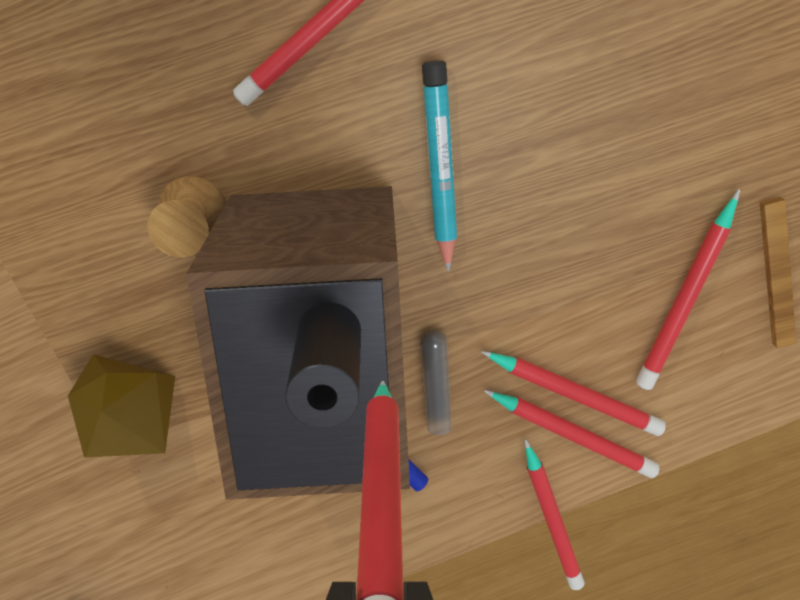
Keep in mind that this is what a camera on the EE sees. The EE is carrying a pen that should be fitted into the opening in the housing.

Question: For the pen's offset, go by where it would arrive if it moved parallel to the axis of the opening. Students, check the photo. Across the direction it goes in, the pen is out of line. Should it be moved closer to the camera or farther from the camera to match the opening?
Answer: Farther
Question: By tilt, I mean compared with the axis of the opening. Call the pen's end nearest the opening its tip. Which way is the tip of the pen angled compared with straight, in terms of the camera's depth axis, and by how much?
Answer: Away from the camera, 5°
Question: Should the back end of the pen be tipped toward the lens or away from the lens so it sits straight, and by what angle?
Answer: Away from the lens, 5°
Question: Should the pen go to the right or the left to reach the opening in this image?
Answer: The left
